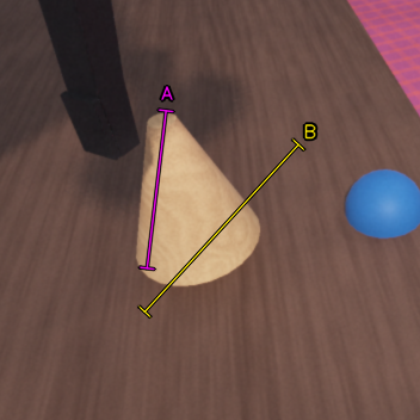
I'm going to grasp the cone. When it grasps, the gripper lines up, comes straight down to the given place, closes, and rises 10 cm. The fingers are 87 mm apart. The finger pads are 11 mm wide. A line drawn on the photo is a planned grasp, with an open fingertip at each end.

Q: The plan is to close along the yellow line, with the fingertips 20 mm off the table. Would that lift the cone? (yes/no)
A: no
